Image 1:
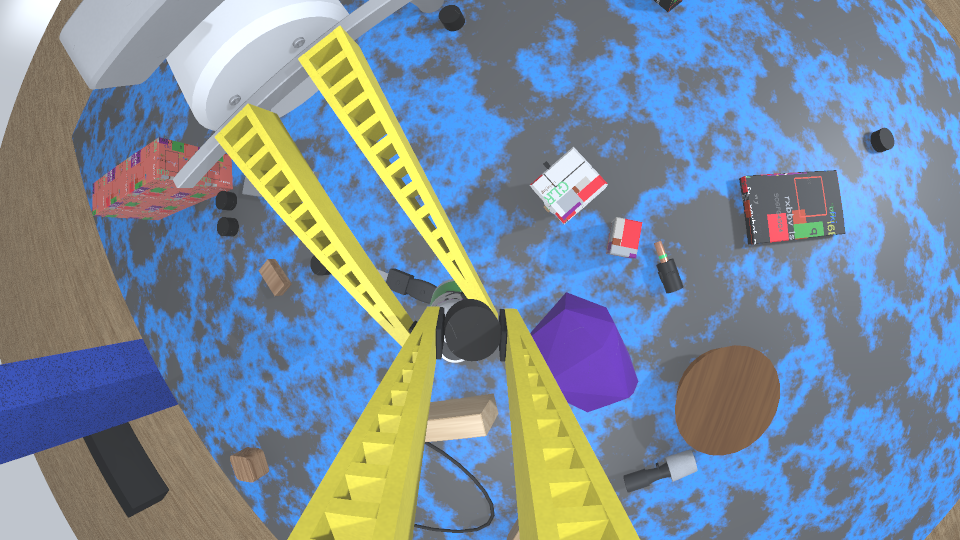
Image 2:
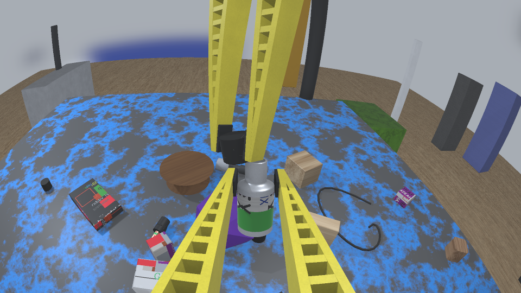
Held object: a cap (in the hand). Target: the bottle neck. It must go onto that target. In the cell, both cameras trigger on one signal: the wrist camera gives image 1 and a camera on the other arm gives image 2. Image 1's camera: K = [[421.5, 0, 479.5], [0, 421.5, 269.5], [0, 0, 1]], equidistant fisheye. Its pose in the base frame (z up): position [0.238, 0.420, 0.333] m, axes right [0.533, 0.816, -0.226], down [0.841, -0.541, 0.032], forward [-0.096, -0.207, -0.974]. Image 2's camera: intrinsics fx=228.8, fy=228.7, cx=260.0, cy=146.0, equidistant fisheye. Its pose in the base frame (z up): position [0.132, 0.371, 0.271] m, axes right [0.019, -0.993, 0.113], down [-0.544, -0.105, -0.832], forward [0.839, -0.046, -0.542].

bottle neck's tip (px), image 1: (454, 347)
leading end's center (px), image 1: (469, 324)
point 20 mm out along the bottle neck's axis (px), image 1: (454, 374)
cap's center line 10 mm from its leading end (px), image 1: (472, 331)
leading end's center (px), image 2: (238, 158)
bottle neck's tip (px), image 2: (256, 160)
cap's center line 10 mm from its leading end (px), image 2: (236, 142)
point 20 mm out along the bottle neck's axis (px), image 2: (256, 126)
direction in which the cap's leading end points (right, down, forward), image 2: [0.12, 0.94, 0.32]
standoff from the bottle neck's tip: 2.1 mm
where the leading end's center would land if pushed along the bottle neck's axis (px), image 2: (238, 162)
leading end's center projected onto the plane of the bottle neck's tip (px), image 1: (469, 321)
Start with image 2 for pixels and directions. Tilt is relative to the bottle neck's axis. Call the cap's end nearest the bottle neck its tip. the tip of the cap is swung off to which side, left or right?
right
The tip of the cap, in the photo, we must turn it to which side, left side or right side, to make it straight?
left
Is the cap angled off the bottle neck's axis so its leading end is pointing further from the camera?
yes
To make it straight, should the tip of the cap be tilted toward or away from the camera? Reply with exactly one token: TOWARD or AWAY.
TOWARD
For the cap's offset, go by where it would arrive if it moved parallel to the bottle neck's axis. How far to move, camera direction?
4.6 mm away from the camera.
